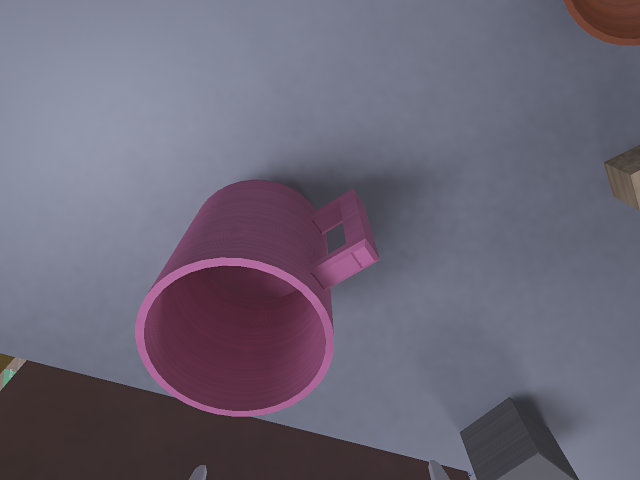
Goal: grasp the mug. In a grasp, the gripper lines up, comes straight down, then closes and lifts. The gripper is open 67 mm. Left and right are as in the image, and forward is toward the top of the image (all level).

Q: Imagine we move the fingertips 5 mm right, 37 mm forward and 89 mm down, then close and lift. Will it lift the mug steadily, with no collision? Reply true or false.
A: false

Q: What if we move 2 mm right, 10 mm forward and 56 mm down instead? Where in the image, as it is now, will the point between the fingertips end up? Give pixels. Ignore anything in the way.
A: (321, 326)

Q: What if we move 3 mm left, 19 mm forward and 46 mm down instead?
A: (309, 323)

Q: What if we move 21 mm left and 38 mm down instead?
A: (261, 377)

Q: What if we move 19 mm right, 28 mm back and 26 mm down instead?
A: (367, 455)

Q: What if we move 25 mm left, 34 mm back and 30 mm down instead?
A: (253, 458)

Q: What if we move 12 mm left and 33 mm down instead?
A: (284, 386)
